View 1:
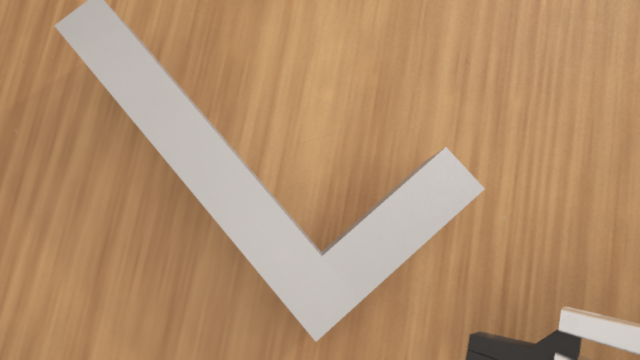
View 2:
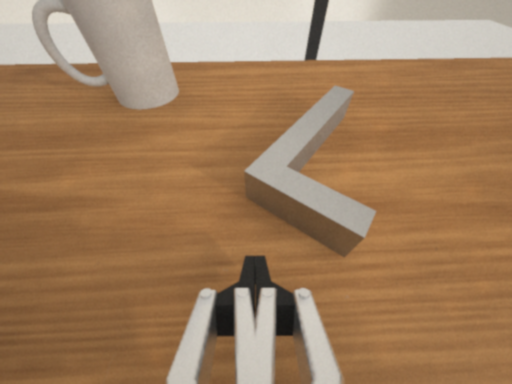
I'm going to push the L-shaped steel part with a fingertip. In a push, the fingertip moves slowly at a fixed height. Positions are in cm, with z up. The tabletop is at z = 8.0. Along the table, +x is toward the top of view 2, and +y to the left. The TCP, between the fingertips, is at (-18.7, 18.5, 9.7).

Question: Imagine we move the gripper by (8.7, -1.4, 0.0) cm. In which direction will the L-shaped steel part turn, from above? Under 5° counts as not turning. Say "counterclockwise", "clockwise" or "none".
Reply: clockwise

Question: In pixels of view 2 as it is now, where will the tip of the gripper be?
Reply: (272, 162)

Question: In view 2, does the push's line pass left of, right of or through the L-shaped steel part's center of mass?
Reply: Left of it

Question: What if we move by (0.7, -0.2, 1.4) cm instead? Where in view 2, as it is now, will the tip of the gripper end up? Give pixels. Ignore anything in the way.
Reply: (258, 245)

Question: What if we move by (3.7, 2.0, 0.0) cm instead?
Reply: (226, 212)

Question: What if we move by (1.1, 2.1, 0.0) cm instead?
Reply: (220, 248)
